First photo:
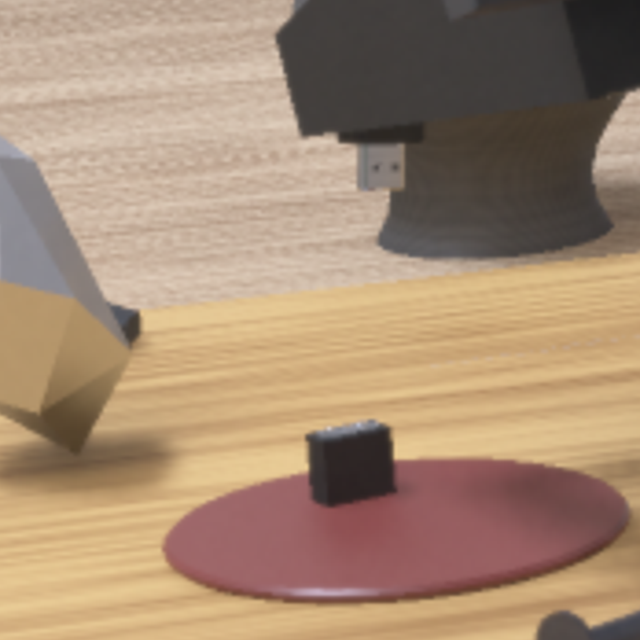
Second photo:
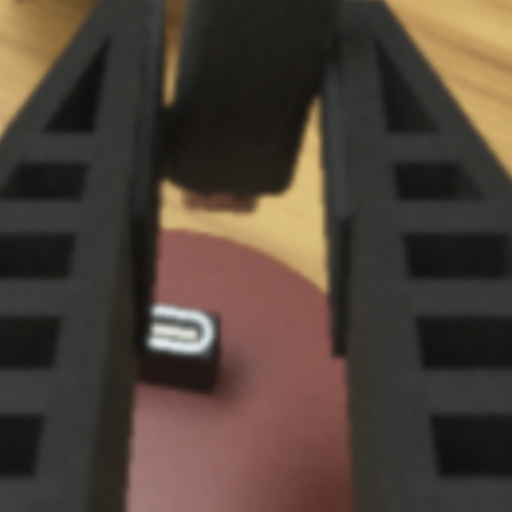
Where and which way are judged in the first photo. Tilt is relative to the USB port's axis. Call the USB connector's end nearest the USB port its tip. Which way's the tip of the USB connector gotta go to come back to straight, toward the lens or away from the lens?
Away
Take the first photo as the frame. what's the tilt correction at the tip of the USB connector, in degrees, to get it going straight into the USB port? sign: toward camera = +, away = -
-7°
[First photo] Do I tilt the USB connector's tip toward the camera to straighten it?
No.
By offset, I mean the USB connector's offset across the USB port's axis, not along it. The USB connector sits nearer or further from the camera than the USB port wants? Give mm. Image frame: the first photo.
Further, 1.5 mm.
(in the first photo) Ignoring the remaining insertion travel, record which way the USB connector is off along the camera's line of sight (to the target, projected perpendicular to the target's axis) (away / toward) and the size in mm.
Away, 1.5 mm
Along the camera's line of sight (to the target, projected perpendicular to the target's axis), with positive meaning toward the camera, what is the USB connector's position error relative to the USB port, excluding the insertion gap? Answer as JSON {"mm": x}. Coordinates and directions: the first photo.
{"mm": -1.5}
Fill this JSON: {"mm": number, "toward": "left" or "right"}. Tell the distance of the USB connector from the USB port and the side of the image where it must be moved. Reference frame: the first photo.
{"mm": 7.6, "toward": "left"}
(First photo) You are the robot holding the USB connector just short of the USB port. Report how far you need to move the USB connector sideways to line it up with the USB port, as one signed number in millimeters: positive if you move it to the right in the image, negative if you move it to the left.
-7.6 mm
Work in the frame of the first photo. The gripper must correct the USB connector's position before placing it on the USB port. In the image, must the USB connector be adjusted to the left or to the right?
To the left
